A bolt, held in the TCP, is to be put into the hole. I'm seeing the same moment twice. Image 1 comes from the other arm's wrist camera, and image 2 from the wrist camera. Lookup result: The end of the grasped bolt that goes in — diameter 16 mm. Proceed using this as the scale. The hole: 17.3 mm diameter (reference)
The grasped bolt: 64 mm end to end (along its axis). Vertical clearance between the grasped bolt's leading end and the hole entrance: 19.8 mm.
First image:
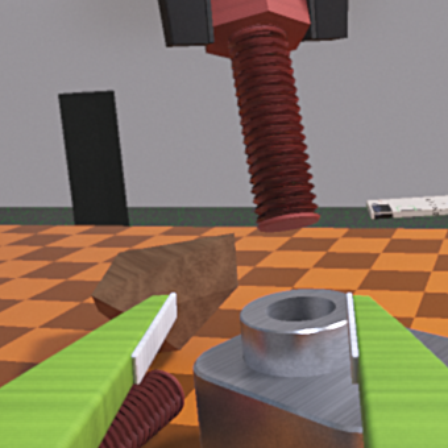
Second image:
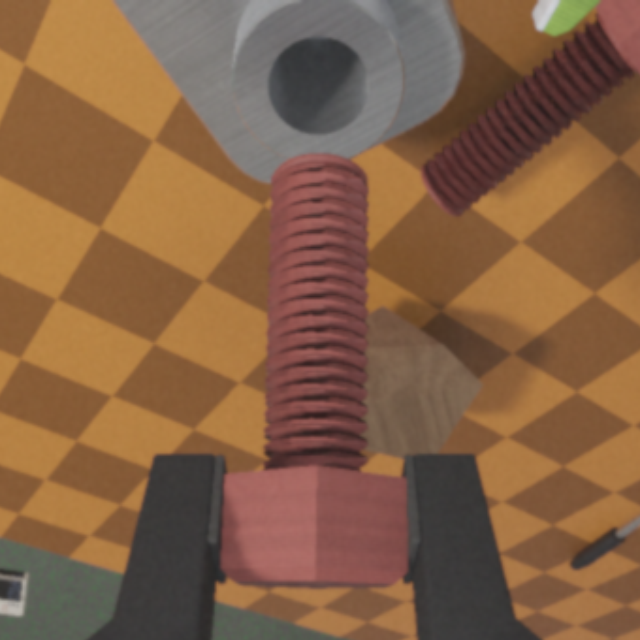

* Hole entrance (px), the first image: (300, 308)
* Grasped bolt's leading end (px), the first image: (289, 225)
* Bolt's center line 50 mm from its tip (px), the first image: (256, 37)
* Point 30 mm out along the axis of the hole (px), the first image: (292, 186)
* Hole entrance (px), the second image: (318, 88)
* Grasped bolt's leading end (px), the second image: (320, 179)
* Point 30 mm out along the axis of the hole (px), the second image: (319, 195)
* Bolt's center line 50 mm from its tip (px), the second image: (314, 487)
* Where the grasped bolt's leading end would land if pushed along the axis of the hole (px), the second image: (319, 111)
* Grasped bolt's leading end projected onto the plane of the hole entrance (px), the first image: (294, 303)
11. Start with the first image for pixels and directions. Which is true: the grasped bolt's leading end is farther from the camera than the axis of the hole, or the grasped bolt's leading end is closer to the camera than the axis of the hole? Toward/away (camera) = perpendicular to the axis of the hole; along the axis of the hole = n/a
Farther
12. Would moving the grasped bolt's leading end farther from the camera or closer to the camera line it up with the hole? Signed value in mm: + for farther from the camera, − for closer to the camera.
-4.0
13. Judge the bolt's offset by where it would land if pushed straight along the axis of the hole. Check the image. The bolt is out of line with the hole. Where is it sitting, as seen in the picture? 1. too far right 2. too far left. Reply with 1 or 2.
2
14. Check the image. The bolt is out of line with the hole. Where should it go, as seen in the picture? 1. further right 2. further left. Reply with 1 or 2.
1
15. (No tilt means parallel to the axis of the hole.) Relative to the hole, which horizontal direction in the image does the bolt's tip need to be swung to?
Left
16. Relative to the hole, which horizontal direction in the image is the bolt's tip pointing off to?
Right
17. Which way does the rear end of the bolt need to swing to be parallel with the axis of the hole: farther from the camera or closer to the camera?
Closer
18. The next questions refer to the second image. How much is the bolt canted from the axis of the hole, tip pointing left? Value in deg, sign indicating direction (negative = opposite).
-1
